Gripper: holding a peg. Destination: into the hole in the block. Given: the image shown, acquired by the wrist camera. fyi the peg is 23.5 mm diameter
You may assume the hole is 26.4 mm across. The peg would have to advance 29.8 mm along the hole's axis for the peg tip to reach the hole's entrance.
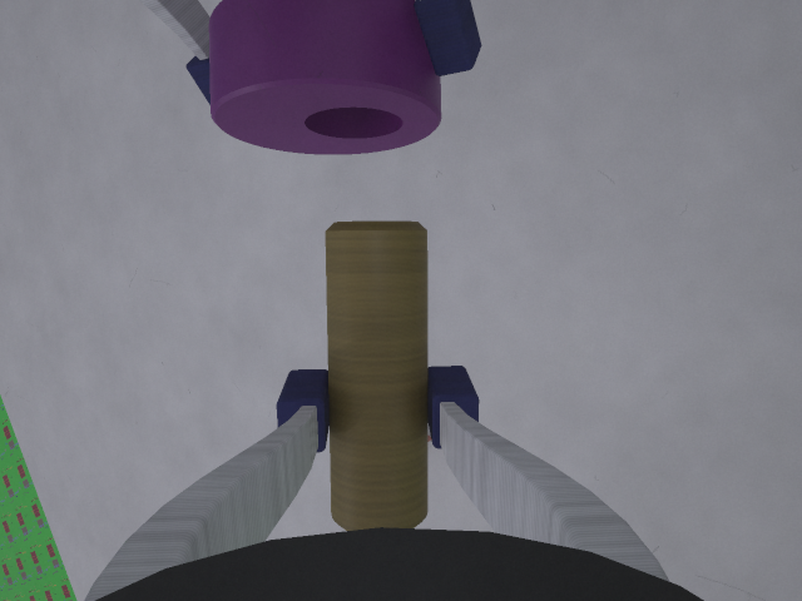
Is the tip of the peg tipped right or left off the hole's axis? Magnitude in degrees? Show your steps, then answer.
Tip at (376, 222)
50 mm back along its center line: (378, 432)
If it were straight, that would be at (381, 439)
The difference has a component of 1.8 px left
At about 4.27 px/mm, that's 1.8 / 4.27 = 0.4 mm
Its rear end leans asin(0.4 / 50) = 0° that way
Final answer: 0 deg

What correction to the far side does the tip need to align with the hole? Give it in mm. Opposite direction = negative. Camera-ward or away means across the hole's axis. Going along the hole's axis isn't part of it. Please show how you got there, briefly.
Tip at (376, 222), hole at (354, 124)
Gap along the axis ≈ 29.8 mm
Pushed straight in, it lands at (373, 93)
Its miss has a component of 31.0 px to the near side
Scale that way ≈ 1.37 px/mm
Offset = 31.0 / 1.37 = 22.6 mm
Final answer: 22.6

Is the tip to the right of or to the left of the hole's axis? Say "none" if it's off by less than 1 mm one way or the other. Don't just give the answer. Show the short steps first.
Tip at (376, 222), hole at (354, 124)
Gap along the axis ≈ 29.8 mm
Pushed straight in, it lands at (373, 93)
Its miss has a component of 20.0 px right
Scale that way ≈ 4.01 px/mm
Offset = 20.0 / 4.01 = 5.0 mm
Final answer: right

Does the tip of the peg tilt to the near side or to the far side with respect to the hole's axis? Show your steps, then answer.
Tip at (376, 222)
50 mm back along its center line: (378, 432)
If it were straight, that would be at (381, 439)
The difference has a component of 5.8 px to the far side
At about 1.01 px/mm, that's 5.8 / 1.01 = 5.7 mm
Its rear end leans asin(5.7 / 50) = 7° that way, so its tip points to the near side
Final answer: near side
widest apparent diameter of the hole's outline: 98 px
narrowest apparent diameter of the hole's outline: 31 px
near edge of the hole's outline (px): (352, 107)
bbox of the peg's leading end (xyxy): [334, 220, 418, 223]
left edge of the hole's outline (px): (305, 124)
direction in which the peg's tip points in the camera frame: [-0.01, -0.99, -0.11]
